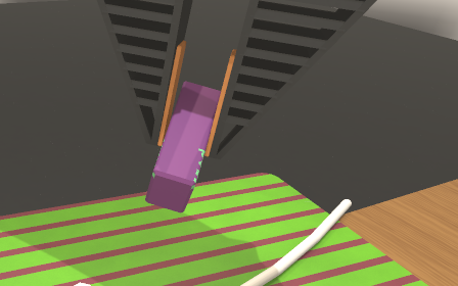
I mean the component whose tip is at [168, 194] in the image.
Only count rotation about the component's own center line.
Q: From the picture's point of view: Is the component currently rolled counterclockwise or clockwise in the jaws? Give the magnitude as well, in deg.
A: 6° clockwise
